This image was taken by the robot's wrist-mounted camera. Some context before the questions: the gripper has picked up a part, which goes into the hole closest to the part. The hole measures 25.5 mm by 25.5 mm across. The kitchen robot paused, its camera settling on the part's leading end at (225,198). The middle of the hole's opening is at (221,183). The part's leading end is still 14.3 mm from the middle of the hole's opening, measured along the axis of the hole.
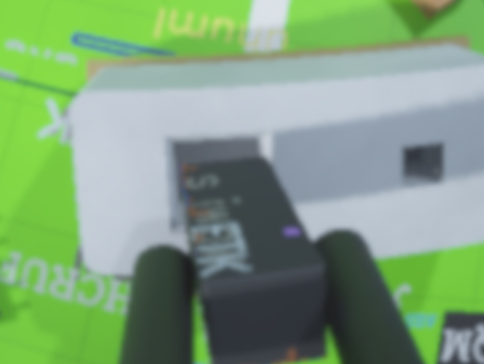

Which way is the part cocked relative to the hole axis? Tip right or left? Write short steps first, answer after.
Tip at (225,198)
50 mm back along its center line: (257,295)
If it were straight, that would be at (234,280)
The difference has a component of 22.1 px right
At about 5.2 px/mm, that's 22.1 / 5.2 = 4.2 mm
Its back end leans asin(4.2 / 50) = 5° that way, so its tip points left
Answer: left
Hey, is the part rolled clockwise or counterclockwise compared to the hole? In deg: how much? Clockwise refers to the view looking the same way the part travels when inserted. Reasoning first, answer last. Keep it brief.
Across its tip, its midline runs from (185,202) to (264,193)
Matched to the hole, that would run from (185,201) to (265,194)
So it's rolled about 2° counterclockwise
Answer: counterclockwise, 2 degrees
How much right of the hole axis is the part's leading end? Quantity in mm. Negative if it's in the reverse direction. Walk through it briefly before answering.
Tip at (225,198), hole at (221,183)
Gap along the axis ≈ 14.3 mm
Pushed straight in, it lands at (223,181)
Its miss has a component of 2.9 px right
Scale that way ≈ 3.64 px/mm
Offset = 2.9 / 3.64 = 0.8 mm
Answer: +0.8
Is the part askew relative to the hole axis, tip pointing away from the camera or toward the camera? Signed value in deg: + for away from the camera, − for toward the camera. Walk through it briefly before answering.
Tip at (225,198)
50 mm back along its center line: (257,295)
If it were straight, that would be at (234,280)
The difference has a component of 17.4 px away from the camera
At about 4.38 px/mm, that's 17.4 / 4.38 = 4.0 mm
Its back end leans asin(4.0 / 50) = 5° that way, so its tip points toward the camera
Answer: -5
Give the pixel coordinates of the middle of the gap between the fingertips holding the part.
(251,265)
